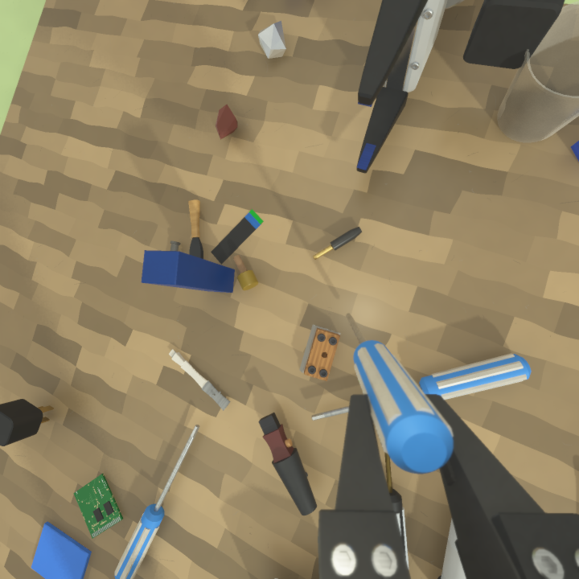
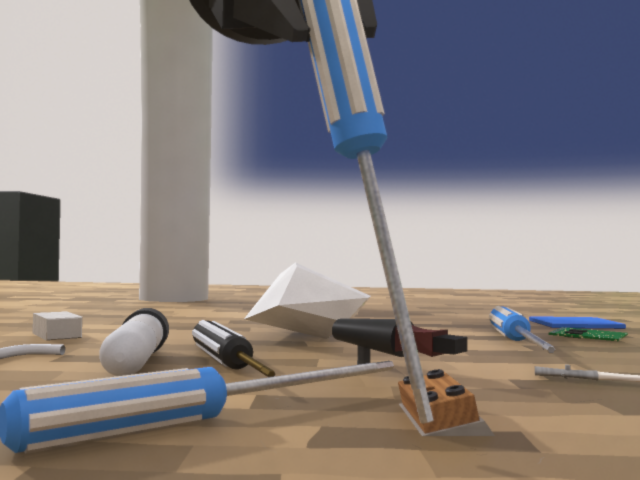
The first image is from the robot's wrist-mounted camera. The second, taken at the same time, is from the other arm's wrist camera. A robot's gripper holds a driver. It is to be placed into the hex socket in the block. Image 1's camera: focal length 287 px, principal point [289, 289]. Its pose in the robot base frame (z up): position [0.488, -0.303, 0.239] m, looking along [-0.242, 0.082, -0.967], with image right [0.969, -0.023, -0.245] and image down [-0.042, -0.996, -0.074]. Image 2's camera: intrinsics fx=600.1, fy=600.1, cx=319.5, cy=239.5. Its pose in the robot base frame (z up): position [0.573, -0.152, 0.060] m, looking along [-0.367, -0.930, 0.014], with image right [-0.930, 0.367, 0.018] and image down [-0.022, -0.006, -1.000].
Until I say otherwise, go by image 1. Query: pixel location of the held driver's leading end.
[348, 315]

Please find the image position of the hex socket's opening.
[324, 355]

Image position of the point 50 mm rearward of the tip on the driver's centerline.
[358, 334]

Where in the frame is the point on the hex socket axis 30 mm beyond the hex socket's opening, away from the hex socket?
[328, 364]

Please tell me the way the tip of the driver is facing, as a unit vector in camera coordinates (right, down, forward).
[0.08, -0.14, 0.99]

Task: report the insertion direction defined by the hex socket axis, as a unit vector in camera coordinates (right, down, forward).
[0.02, 0.01, 1.00]

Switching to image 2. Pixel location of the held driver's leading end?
[426, 421]

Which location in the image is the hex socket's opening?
[428, 388]

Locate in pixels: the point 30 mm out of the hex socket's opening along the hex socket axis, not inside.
[410, 306]

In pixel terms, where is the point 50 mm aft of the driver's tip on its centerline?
[388, 258]

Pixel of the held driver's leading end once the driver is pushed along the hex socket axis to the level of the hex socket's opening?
[427, 423]

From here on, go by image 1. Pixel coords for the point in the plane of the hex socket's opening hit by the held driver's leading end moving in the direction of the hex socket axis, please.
[348, 315]

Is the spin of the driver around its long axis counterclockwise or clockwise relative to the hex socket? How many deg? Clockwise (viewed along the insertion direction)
Can't tell exactly from this view: probably between 23 deg clockwise and 14 deg counterclockwise. I'd look again from closer, or from another side.

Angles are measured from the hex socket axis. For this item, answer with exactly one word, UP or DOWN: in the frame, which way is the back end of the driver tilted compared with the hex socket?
DOWN

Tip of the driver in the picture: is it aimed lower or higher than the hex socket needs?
higher

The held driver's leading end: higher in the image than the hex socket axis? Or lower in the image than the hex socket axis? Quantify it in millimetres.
Higher, 31 mm

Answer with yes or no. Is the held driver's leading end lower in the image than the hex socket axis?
No

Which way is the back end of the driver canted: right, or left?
It's canted left.

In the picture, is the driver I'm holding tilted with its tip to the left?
No
